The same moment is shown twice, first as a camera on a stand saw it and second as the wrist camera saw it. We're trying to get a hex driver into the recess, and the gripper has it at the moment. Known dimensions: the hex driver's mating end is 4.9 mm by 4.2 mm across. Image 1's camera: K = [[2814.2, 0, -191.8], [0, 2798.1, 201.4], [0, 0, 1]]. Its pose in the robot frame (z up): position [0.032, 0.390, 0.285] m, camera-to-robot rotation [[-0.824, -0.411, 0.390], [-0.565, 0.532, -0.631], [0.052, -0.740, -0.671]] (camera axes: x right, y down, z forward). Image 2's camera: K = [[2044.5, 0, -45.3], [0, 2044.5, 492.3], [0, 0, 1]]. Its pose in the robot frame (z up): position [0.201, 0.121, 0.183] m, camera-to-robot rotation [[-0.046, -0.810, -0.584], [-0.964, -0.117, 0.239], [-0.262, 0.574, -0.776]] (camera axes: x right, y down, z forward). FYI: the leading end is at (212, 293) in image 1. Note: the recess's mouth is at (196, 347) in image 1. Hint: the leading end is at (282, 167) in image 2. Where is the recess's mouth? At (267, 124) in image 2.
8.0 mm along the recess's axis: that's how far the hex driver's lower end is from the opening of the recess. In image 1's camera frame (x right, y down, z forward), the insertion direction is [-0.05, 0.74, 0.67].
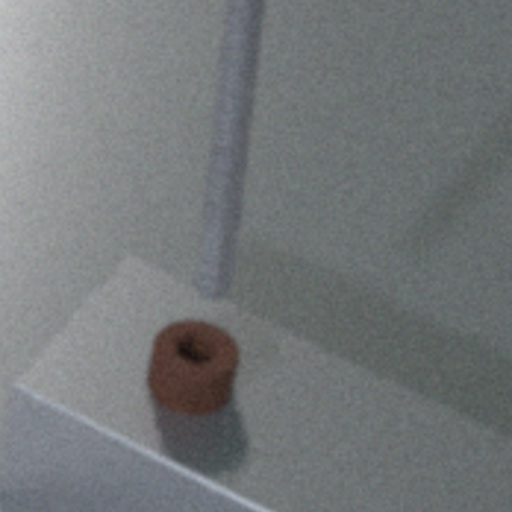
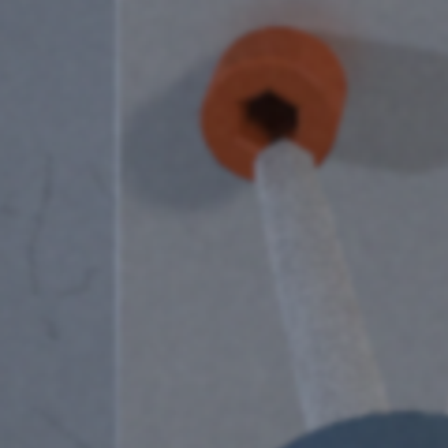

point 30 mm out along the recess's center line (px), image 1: (231, 177)
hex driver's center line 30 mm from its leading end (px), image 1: (236, 83)
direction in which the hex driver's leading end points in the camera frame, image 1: [-0.03, 0.89, 0.46]
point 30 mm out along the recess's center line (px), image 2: (207, 307)
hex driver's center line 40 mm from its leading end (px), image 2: (334, 366)
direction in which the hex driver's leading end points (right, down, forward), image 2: [0.06, -0.45, 0.89]
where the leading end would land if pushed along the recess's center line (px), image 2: (296, 123)
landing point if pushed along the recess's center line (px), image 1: (203, 337)
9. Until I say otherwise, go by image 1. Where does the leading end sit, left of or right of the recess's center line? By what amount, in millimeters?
right, 1 mm
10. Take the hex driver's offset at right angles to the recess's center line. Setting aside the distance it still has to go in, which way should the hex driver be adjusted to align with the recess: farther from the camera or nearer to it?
Nearer
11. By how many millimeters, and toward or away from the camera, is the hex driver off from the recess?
2 mm away from the camera.
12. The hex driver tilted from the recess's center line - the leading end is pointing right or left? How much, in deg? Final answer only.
right, 5 degrees
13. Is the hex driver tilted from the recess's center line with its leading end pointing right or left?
right
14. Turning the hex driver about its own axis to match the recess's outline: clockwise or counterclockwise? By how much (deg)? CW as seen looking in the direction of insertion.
0 degrees
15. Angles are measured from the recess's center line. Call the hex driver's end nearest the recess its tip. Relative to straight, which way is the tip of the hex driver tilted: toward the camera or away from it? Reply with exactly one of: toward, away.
toward
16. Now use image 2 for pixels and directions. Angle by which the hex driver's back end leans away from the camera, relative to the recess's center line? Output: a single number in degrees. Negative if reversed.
-12
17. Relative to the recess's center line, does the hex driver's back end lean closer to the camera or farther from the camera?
closer
